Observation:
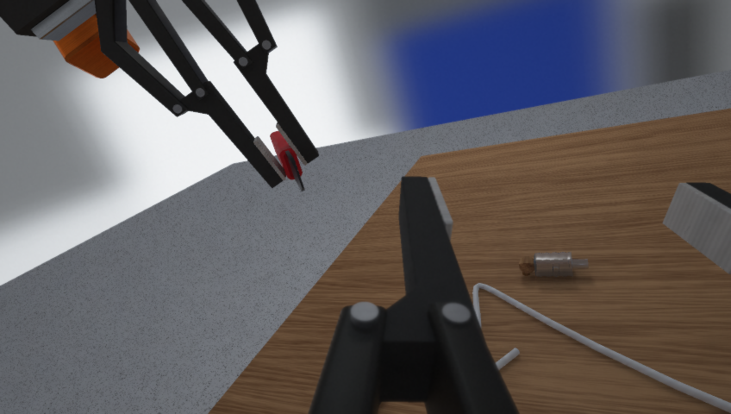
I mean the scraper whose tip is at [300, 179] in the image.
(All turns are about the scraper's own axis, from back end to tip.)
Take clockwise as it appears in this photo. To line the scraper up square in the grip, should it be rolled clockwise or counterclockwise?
Counterclockwise
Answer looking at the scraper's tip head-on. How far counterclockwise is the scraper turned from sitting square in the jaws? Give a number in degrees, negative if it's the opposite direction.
-18
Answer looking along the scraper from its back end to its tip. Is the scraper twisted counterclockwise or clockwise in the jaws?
Counterclockwise
